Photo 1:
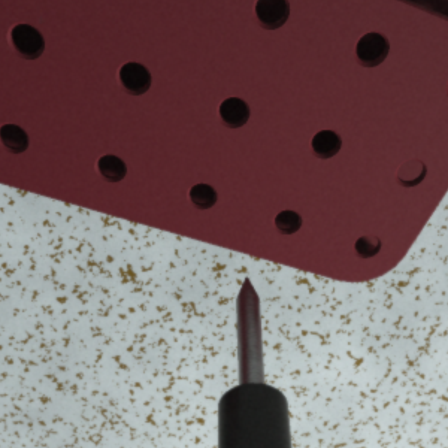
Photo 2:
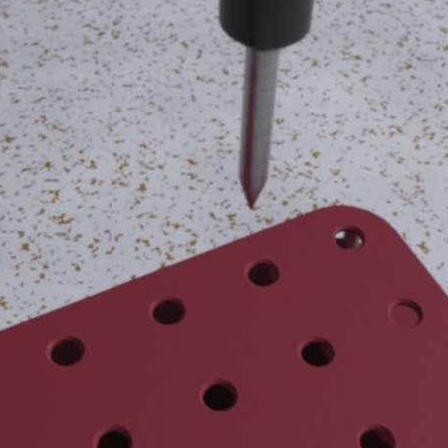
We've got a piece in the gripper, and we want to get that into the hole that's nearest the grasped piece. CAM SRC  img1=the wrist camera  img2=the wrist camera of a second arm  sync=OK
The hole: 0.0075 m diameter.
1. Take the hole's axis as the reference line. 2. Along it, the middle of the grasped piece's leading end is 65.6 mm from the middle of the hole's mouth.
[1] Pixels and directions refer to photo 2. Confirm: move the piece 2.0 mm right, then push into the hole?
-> Not yet. That move goes the wrong way. Shift the piece 2.0 mm left. Then slide it straight in.
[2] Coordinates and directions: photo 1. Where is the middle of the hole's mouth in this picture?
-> [233, 112]
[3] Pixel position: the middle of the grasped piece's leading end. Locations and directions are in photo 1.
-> [246, 278]
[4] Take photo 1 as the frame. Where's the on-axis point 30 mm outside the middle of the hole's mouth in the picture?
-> [235, 177]
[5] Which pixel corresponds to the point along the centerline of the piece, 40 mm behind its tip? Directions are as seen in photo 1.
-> [253, 417]
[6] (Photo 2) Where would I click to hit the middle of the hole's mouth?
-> [218, 395]
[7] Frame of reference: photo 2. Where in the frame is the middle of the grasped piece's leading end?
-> [250, 207]
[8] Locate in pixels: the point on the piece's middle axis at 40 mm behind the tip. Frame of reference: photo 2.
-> [265, 4]
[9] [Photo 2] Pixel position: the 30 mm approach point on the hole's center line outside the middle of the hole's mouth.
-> [226, 324]
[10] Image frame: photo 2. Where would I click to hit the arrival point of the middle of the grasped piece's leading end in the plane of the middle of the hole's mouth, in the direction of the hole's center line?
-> [227, 393]
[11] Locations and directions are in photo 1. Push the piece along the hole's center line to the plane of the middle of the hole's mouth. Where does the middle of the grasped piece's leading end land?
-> [240, 116]
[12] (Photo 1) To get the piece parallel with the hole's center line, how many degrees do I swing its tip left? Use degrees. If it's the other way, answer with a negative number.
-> 0
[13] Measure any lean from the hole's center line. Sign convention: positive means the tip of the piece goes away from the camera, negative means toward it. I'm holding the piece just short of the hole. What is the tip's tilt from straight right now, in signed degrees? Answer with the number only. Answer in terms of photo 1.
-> 2
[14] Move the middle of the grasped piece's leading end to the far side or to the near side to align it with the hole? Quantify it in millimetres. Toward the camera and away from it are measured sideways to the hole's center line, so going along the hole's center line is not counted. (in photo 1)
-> Near side, 1.2 mm
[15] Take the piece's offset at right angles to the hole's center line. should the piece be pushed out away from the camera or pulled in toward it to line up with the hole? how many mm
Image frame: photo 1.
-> pulled in toward the camera, 1.2 mm
